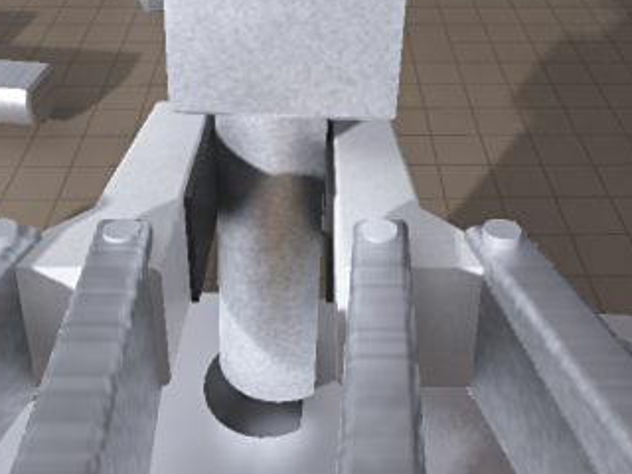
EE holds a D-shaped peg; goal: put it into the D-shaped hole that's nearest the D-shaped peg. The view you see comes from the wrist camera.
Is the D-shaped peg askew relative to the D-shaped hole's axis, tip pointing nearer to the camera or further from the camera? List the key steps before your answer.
If it were straight, the D-shaped peg would be seen about 40° from end-on
It's seen about 47° from end-on
Its top leans 47 - 40 = 7° further from the camera, so its tip points nearer to the camera
Answer: nearer
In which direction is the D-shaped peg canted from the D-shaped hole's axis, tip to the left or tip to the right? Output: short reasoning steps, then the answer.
Tip at (280, 360)
50 mm back along its center line: (285, 135)
If it were straight, that would be at (273, 154)
The difference has a component of 12.9 px to the right
At about 6.0 px/mm, that's 12.9 / 6.0 = 2.2 mm
Its top leans asin(2.2 / 50) = 3° that way, so its tip points to the left
Answer: left
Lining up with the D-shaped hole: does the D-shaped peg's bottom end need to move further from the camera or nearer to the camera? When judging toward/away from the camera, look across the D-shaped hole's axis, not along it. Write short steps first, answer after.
Tip at (280, 360), D-shaped hole at (267, 381)
Gap along the axis ≈ 1.4 mm
Pushed straight in, it lands at (280, 365)
Its miss has a component of 15.3 px further from the camera
Scale that way ≈ 4.19 px/mm
Offset = 15.3 / 4.19 = 3.7 mm
Answer: nearer
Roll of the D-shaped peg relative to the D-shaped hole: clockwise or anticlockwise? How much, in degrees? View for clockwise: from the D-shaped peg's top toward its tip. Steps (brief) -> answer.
Across its tip, its midline runs from (239, 359) to (320, 361)
Matched to the D-shaped hole, that would run from (239, 357) to (320, 363)
So it's rolled about 4° anticlockwise
Answer: anticlockwise, 4°
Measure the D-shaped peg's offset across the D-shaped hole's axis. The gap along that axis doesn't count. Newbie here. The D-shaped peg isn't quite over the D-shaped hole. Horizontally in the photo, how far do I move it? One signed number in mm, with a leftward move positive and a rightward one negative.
+2.6 mm
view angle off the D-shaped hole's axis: 38°
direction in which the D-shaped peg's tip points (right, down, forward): [-0.04, 0.90, 0.42]
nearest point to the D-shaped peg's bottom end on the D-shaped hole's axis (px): (267, 376)
